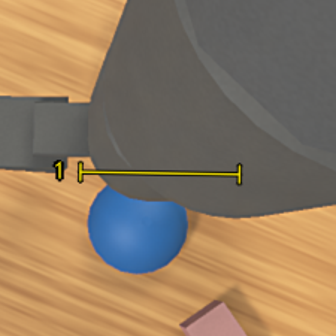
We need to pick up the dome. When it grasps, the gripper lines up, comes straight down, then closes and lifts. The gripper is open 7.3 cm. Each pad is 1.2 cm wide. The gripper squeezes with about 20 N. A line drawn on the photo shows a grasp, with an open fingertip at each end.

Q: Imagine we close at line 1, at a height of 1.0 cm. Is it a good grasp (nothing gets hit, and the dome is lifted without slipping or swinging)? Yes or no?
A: No
